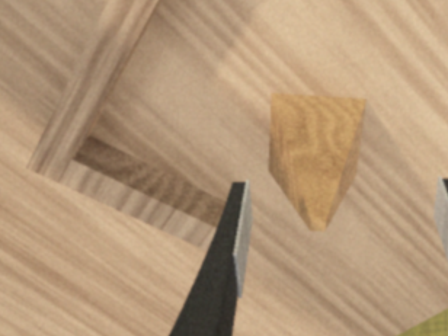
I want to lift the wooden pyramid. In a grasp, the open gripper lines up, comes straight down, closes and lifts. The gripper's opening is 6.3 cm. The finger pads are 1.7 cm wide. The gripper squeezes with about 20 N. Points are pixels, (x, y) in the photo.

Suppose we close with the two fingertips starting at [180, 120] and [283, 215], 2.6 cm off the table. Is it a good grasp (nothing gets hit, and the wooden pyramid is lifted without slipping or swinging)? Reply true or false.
false
